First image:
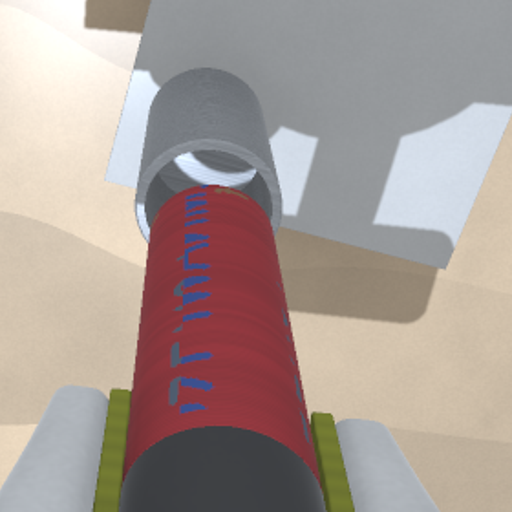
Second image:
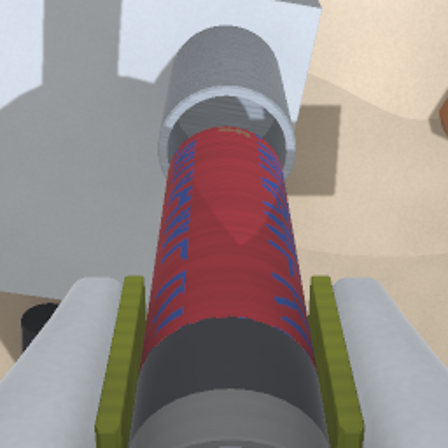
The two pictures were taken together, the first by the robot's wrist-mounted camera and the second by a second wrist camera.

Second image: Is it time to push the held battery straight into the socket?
Yes. It's lined up and straight, so guide it straight in.
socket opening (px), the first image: [208, 208]
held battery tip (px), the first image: [211, 240]
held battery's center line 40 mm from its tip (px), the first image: [218, 435]
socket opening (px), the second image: [226, 152]
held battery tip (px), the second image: [225, 179]
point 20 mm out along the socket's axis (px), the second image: [227, 207]
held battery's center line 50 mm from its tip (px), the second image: [228, 397]
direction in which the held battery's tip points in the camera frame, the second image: [0.00, -0.43, 0.90]
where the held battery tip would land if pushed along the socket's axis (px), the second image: [225, 152]
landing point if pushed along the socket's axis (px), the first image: [210, 208]
